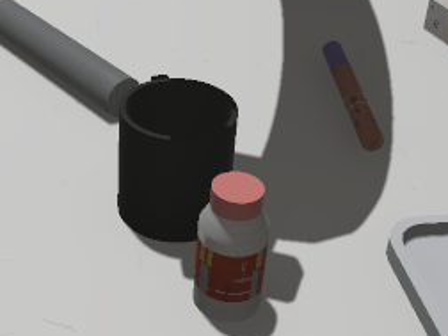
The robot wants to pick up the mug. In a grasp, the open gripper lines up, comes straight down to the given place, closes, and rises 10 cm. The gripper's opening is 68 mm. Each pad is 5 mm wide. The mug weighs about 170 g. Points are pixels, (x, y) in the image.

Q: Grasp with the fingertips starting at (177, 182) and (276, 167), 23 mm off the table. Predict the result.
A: It's held firmly, and lifts cleanly.
